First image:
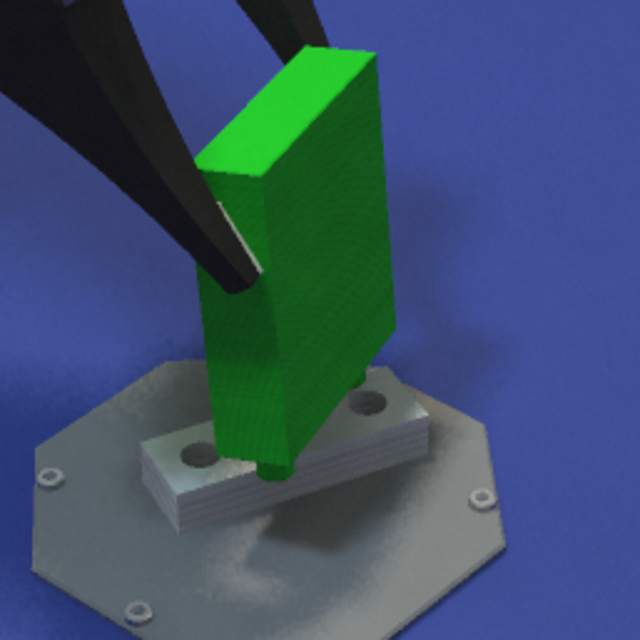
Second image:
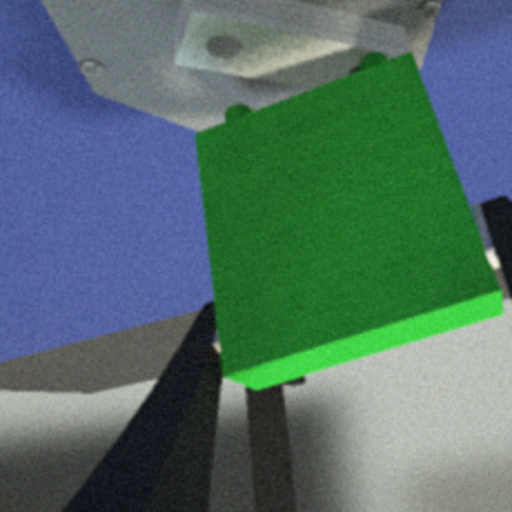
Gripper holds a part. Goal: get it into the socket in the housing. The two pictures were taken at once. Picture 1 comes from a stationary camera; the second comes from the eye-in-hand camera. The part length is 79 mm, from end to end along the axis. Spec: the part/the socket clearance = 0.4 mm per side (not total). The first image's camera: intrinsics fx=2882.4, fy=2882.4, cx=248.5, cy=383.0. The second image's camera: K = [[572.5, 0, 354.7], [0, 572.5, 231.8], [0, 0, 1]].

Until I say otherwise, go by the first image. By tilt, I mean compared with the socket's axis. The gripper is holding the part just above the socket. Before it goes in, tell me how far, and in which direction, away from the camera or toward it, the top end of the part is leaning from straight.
8 degrees, away from the camera
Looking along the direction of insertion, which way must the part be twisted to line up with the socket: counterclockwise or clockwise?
clockwise
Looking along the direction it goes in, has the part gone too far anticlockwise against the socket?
Yes
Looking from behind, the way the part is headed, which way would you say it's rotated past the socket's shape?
Counterclockwise.
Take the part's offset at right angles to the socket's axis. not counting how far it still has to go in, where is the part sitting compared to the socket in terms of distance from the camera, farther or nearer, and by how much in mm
nearer, 4.0 mm
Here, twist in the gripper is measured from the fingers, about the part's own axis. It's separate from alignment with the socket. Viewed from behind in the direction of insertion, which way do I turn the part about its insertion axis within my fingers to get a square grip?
Anticlockwise
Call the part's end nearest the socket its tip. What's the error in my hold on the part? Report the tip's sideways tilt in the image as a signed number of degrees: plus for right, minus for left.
3°
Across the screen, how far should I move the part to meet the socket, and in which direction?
6.4 mm to the left
